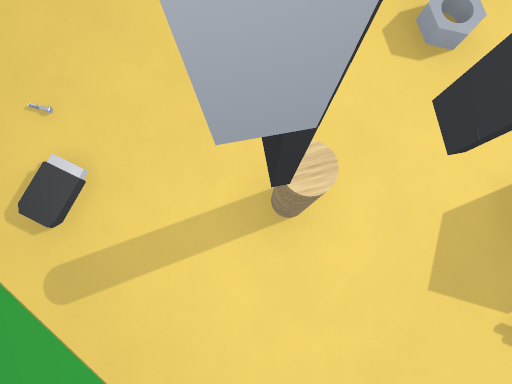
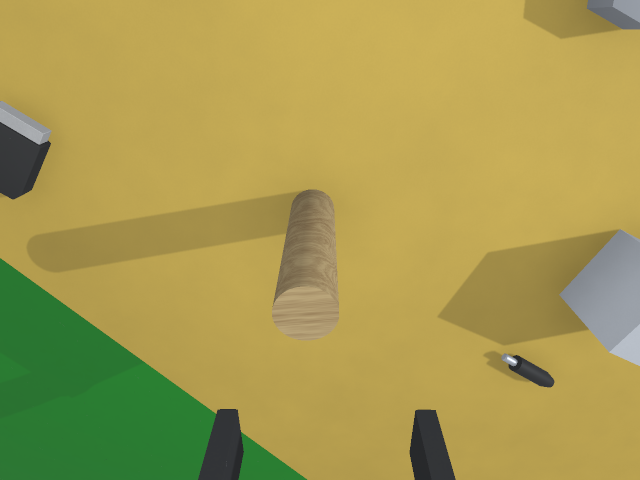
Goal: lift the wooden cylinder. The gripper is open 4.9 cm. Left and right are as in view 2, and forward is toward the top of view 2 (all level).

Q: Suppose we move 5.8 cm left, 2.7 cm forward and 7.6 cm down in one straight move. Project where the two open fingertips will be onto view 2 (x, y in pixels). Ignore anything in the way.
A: [132, 227] and [247, 227]

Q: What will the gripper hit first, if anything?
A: The wooden cylinder
